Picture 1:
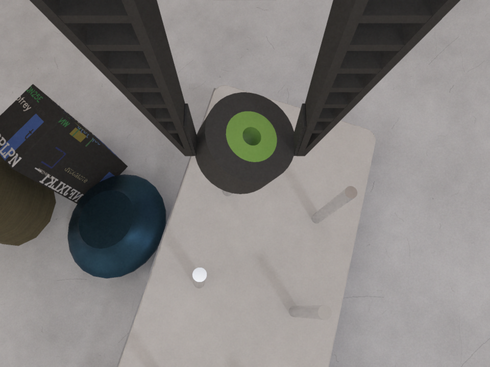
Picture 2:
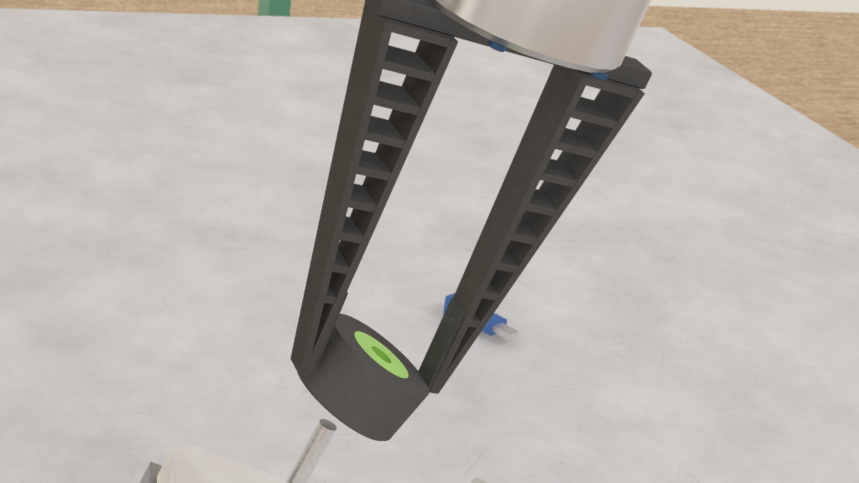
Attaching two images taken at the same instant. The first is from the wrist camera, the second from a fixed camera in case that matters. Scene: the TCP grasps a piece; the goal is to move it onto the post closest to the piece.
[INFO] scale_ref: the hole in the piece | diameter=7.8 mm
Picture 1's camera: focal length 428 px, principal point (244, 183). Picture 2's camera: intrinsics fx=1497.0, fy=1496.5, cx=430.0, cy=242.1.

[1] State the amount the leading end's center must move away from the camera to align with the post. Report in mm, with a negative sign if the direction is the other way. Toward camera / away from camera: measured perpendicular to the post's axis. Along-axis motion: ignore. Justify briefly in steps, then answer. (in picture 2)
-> Picture 2: leading end at (342, 400), post at (328, 424)
Picture 1: leading end at (236, 152), post at (236, 157)
Let g be the gap along the axis, d the offset away from picture 2's camera, and s the offset to the right in picture 2
s ≈ 0.2 mm
In picture 2 it looks 8.7 mm out along the axis: 0.9 g + 0.43 d = 8.7
In picture 1 it looks 2.0 mm out along the axis: 0.35 g + 0.88 d - 0.33 s = 2.0
Solving: g = 10.5 mm, d = -1.8 mm
Answer: 1.8
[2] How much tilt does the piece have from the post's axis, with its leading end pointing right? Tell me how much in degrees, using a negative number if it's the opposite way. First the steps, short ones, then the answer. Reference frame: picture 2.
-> Leading end at (342, 400)
10 mm back along its center line: (362, 376)
If it were straight, that would be at (357, 374)
The difference has a component of 6.1 px right
At about 3.24 px/mm, that's 6.1 / 3.24 = 1.9 mm
Its rear end leans asin(1.9 / 10) = 11° that way, so its leading end points left
Answer: -11
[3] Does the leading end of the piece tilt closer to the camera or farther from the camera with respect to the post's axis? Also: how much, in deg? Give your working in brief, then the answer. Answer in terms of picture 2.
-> If it were straight, the piece would be seen about 66° from end-on
It's seen about 73° from end-on
Its rear end leans 73 - 66 = 7° farther from the camera, so its leading end points closer to the camera
Answer: closer, 7 degrees
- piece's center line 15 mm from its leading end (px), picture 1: (248, 140)
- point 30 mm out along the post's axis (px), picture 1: (243, 131)
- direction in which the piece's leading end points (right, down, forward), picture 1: [-0.33, 0.26, 0.91]
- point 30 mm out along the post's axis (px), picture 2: (371, 347)
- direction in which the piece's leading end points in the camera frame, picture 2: [-0.63, 0.75, 0.17]
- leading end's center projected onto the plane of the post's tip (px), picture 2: (327, 427)
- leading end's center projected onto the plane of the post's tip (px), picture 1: (234, 160)
